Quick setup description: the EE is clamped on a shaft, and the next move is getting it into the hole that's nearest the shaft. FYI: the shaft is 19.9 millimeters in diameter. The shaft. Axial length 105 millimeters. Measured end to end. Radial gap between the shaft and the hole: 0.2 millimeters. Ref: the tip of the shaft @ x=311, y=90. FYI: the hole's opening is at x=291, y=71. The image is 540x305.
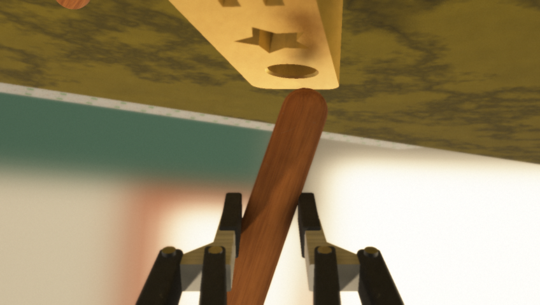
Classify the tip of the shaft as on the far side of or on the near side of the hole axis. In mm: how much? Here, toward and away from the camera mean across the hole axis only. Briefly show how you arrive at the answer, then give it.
Tip at x=311, y=90, hole at x=291, y=71
Gap along the axis ≈ 5.5 mm
Pushed straight in, it lands at x=312, y=77
Its miss has a component of 4.7 px to the far side
Scale that way ≈ 0.62 px/mm
Offset = 4.7 / 0.62 = 7.6 mm
Answer: far side, 7.6 mm
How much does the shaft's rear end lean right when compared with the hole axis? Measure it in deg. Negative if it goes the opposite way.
-16
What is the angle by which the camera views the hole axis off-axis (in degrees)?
75 deg
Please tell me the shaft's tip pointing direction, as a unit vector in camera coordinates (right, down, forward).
[0.33, -0.94, 0.11]
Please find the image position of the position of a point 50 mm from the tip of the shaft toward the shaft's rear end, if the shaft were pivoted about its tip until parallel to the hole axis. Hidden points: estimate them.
x=305, y=207
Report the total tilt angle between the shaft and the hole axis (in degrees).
16 deg
